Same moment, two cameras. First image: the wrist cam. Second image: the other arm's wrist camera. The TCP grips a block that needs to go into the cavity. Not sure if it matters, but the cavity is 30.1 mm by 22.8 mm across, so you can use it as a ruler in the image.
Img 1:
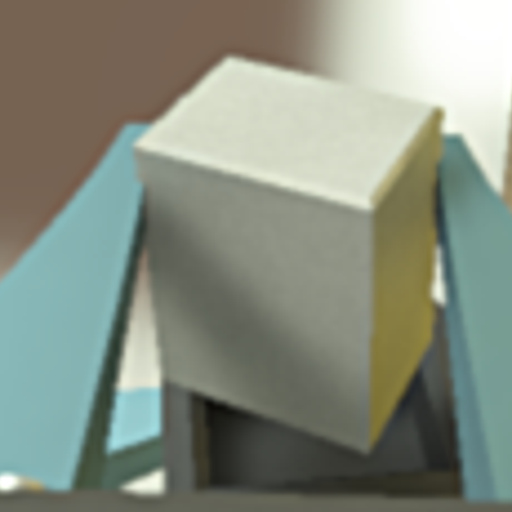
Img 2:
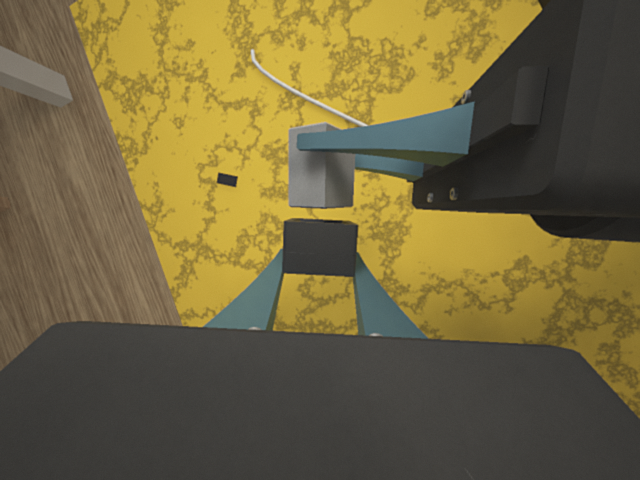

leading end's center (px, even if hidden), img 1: (298, 362)
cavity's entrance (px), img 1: (319, 396)
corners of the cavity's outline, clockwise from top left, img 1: (200, 342), (413, 327), (451, 457), (210, 477)
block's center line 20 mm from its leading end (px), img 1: (295, 238)
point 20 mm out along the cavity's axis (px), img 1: (326, 283)
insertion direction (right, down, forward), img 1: [-0.03, 0.83, 0.55]
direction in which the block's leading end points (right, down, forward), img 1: [0.02, 0.85, 0.53]
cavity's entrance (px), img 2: (321, 220)
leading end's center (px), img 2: (322, 207)
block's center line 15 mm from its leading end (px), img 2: (323, 177)
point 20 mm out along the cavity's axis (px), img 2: (323, 182)
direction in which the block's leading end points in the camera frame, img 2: [-0.02, 0.99, 0.17]
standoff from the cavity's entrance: 7.1 mm
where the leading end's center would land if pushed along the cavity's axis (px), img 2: (321, 221)
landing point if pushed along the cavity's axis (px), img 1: (297, 400)
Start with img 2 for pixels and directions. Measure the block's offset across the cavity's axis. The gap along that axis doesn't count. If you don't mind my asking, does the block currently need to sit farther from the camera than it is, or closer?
farther
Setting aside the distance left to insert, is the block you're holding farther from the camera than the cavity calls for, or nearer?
Nearer
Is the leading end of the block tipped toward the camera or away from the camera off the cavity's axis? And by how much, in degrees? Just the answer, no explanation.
3° away
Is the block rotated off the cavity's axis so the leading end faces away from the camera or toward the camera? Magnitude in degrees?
3° away
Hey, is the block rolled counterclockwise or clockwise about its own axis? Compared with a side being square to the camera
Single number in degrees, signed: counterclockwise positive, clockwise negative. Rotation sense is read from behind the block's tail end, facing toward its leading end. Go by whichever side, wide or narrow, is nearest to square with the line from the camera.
-33
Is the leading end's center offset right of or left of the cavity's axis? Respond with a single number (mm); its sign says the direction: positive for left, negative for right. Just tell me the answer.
-0.3
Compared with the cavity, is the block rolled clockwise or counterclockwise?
clockwise
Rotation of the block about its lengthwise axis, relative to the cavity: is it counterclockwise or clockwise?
clockwise
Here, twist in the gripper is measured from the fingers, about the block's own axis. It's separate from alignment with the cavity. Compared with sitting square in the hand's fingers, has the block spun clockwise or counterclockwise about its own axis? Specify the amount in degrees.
25° clockwise
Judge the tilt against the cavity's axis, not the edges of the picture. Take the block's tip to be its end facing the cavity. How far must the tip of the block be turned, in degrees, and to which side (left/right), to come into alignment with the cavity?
2 degrees, left
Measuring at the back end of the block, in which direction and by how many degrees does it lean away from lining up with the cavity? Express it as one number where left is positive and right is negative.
+2°
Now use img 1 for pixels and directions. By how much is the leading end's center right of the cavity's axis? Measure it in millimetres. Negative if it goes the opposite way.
-2.9
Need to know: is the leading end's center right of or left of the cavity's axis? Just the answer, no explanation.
left
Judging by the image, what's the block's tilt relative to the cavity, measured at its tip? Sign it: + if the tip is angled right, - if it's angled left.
3°
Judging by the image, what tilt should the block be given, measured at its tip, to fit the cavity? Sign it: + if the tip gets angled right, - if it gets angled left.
-3°
